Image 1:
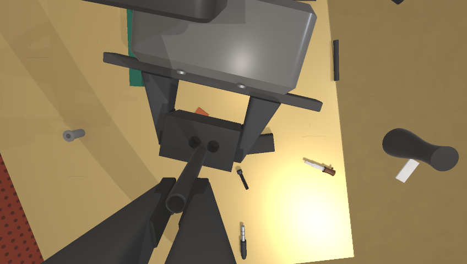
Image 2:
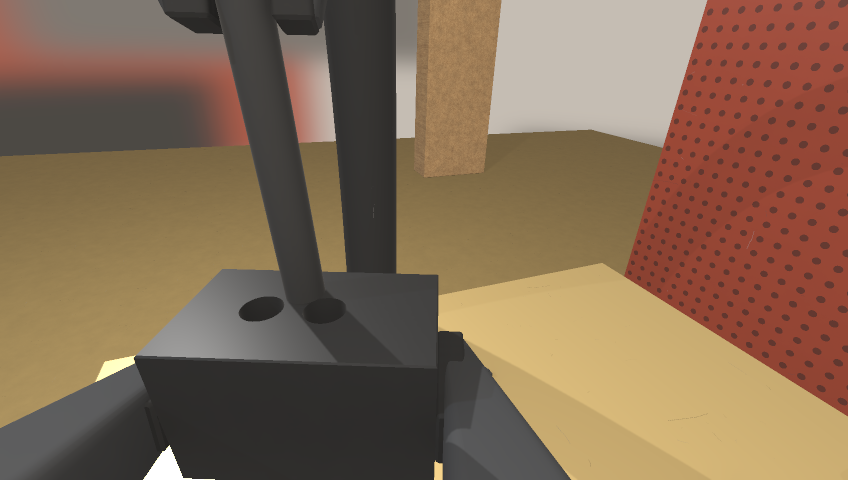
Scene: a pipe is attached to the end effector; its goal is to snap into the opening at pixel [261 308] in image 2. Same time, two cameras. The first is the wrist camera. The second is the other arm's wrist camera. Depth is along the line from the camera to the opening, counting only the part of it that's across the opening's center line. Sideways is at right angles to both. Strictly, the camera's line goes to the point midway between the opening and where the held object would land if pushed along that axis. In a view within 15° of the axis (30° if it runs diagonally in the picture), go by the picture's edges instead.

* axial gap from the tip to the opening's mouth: 0 mm
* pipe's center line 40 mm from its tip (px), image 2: [256, 56]
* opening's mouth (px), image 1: [213, 146]
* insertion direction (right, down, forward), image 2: [-0.01, 0.90, 0.44]

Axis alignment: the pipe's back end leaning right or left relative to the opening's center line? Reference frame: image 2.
left

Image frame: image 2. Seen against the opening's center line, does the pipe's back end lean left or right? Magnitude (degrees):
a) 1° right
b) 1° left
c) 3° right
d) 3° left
d
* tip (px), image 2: [305, 292]
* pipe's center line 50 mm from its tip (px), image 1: [182, 190]

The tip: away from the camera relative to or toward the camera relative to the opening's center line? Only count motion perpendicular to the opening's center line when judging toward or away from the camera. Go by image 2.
away

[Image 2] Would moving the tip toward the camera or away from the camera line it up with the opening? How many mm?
toward, 2 mm
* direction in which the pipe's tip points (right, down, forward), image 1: [-0.01, -0.20, 0.98]
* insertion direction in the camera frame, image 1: [0.04, -0.20, 0.98]
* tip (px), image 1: [200, 151]
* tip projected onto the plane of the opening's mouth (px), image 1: [201, 151]

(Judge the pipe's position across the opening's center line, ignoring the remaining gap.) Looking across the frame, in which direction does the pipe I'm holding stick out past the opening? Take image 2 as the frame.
To the right.
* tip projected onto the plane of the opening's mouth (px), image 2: [306, 294]
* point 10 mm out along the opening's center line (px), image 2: [251, 258]
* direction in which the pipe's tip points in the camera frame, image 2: [0.04, 0.89, 0.45]
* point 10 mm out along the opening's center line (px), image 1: [210, 151]
